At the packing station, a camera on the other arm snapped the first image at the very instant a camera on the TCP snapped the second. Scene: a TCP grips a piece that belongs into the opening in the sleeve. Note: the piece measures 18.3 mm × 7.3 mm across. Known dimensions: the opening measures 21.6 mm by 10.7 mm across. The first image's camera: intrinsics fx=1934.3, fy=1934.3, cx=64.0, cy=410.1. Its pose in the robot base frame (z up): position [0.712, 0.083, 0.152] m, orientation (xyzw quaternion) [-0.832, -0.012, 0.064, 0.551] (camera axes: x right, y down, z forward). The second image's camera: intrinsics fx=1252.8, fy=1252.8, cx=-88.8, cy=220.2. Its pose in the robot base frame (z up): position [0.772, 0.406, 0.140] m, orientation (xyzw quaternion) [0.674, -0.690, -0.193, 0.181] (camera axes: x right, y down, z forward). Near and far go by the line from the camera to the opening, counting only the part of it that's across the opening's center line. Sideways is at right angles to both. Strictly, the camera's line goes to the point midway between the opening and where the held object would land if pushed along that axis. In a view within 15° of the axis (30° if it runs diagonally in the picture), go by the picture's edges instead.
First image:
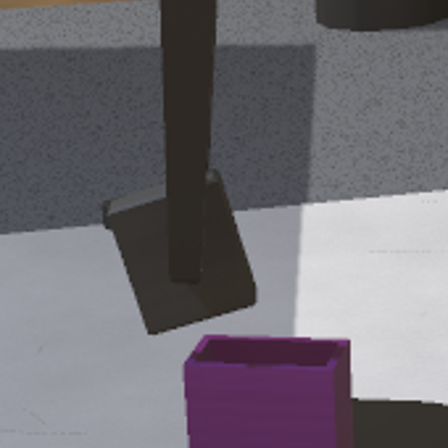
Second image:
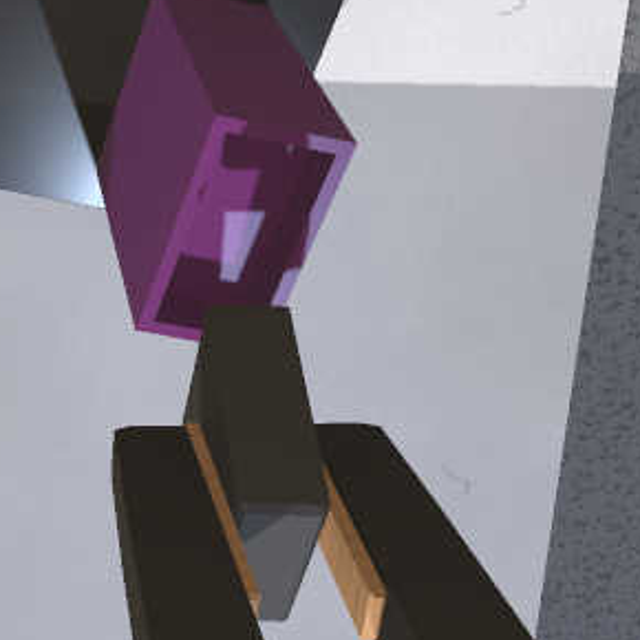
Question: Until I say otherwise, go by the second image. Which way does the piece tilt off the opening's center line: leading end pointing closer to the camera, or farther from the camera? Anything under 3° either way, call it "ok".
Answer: closer
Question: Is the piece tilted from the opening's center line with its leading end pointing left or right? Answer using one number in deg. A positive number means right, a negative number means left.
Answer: +8
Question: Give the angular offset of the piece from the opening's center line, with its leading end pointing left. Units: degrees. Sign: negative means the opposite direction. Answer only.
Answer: -8
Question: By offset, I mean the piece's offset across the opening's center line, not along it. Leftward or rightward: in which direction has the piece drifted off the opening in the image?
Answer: Leftward
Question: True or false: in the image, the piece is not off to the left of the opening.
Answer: False
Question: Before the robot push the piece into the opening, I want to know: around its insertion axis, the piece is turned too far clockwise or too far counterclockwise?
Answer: Too far counterclockwise
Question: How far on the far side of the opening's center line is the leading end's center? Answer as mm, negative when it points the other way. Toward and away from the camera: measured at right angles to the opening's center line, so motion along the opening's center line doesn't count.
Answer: +8.5
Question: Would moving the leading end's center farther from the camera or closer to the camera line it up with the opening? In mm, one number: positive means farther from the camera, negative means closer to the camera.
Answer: -8.5
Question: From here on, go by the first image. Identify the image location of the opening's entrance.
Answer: (266, 352)
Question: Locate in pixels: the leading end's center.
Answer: (204, 315)
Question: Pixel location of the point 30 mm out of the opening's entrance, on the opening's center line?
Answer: (256, 173)
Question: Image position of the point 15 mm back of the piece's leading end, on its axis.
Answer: (175, 229)
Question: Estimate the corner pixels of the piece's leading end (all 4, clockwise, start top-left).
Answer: (155, 324), (254, 294), (253, 305), (153, 335)
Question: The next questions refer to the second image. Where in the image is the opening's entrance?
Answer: (241, 241)
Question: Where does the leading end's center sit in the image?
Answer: (231, 363)
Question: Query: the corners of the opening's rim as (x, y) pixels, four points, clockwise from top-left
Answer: (226, 132), (336, 154), (255, 340), (153, 321)
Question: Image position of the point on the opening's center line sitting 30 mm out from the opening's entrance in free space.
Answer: (327, 449)
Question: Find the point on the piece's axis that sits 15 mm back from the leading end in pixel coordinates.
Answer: (253, 498)
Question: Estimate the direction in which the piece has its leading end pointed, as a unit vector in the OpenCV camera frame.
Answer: [0.06, -0.70, 0.71]
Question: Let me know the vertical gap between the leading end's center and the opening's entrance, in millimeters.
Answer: 6.5
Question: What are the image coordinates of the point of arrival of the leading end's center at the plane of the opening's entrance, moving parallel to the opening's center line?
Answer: (218, 324)
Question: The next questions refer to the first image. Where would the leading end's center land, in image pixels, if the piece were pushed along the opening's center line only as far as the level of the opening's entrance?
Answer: (206, 352)
